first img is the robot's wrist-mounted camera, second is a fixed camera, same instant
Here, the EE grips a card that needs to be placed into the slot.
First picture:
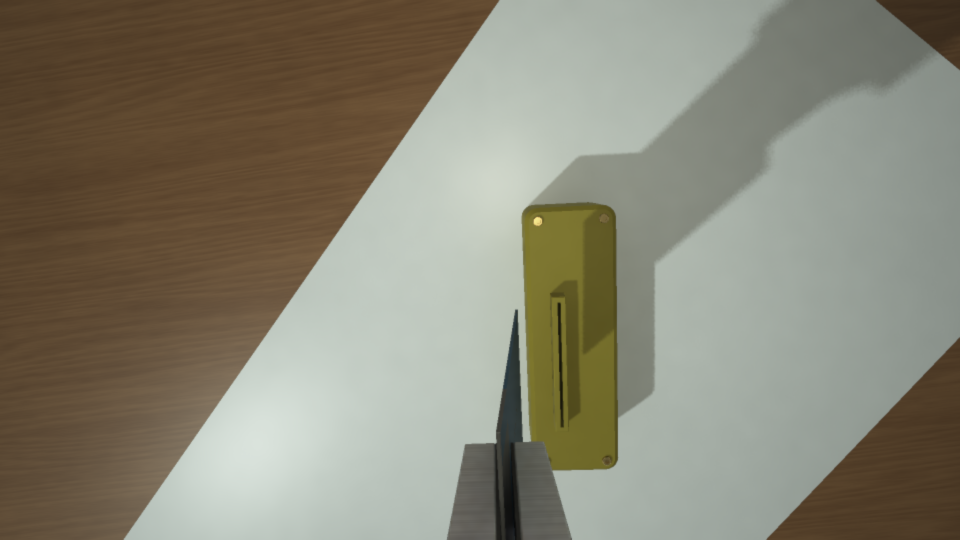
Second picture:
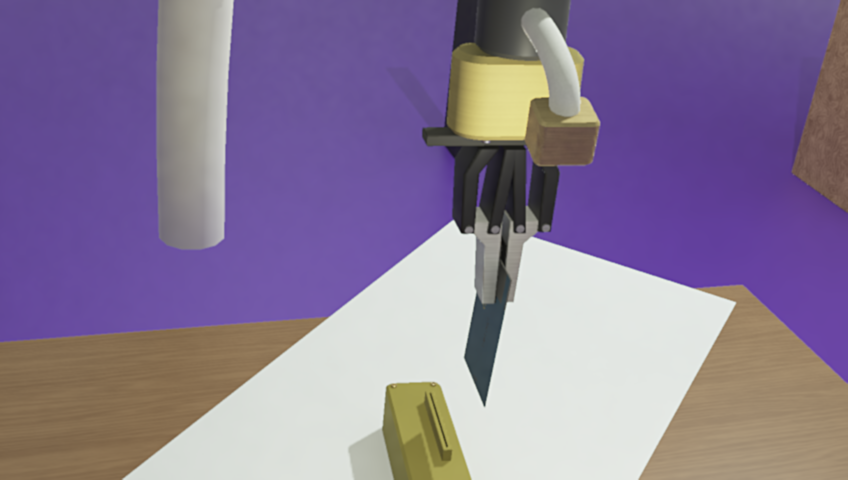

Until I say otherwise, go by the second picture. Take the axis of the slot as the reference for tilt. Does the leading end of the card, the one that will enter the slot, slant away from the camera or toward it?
toward

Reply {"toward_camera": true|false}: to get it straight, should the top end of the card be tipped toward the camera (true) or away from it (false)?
{"toward_camera": true}

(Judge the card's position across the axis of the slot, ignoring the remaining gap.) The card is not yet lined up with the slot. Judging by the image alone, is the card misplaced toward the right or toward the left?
Toward the right

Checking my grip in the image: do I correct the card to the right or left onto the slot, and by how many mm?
Left, 19 mm

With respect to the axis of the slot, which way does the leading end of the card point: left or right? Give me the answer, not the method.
Left

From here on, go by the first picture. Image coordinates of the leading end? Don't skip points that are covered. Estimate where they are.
x=519, y=382

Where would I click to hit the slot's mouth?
x=560, y=366

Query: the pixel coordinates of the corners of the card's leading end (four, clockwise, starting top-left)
x=515, y=313, x=517, y=313, x=523, y=448, x=520, y=448

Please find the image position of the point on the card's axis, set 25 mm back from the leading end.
x=516, y=415

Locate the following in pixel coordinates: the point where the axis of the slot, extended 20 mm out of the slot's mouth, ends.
x=566, y=383

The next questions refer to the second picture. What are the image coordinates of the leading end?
x=473, y=381

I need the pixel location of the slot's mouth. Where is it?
x=438, y=418

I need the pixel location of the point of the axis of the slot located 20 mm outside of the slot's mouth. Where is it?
x=441, y=393

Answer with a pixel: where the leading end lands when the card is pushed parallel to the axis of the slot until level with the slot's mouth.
x=468, y=423

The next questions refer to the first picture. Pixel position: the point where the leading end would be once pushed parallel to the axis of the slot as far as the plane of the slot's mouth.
x=516, y=354

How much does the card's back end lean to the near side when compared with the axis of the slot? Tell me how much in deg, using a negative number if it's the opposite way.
-1

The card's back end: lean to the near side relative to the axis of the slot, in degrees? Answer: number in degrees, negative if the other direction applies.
-1
